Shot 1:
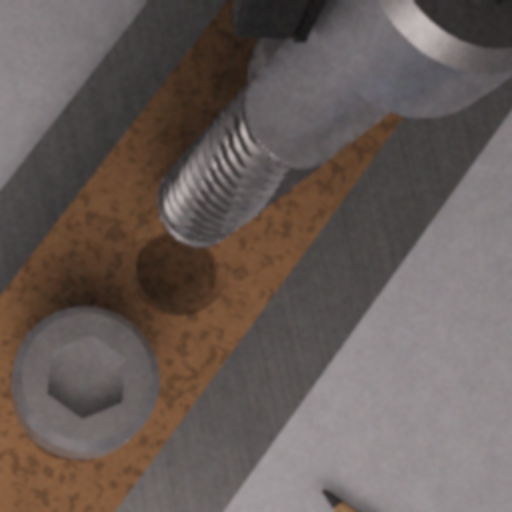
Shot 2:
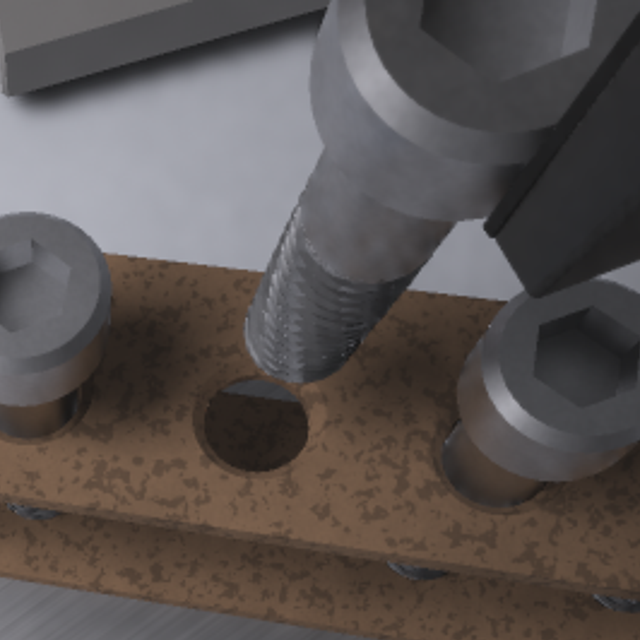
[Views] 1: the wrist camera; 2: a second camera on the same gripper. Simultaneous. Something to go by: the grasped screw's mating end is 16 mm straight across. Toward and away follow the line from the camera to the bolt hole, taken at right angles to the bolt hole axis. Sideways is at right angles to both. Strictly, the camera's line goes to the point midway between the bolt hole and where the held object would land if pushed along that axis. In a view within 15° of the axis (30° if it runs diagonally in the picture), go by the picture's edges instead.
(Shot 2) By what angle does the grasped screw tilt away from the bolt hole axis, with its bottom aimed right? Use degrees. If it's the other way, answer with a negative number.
-5
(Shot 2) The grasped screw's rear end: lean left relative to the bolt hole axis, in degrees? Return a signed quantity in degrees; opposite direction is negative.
-5
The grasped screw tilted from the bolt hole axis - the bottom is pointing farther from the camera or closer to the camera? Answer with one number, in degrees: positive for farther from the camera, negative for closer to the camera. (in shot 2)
9
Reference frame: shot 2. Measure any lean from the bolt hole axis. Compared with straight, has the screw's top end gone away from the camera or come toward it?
Toward
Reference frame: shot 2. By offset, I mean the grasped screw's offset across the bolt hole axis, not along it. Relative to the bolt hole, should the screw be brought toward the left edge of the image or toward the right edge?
It should be brought toward the left edge.
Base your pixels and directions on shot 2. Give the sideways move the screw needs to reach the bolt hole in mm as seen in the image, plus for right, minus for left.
-1.3 mm
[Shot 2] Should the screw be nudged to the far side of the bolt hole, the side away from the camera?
No
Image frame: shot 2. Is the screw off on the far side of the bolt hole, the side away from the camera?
Yes
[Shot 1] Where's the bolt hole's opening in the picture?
[178, 265]
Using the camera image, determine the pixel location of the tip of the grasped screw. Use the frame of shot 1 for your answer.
[196, 205]
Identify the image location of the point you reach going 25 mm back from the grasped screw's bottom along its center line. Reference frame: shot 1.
[264, 142]
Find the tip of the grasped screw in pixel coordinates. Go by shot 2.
[300, 330]
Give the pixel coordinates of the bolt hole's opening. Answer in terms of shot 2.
[259, 417]
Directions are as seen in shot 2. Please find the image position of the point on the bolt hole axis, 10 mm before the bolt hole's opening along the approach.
[270, 387]
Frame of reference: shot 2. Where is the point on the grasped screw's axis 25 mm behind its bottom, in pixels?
[349, 250]
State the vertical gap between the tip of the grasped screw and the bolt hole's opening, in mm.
21.2
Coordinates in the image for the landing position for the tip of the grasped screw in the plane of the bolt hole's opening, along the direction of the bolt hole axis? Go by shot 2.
[273, 401]
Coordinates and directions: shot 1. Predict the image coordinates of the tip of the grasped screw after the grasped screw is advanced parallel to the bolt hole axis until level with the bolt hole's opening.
[171, 250]
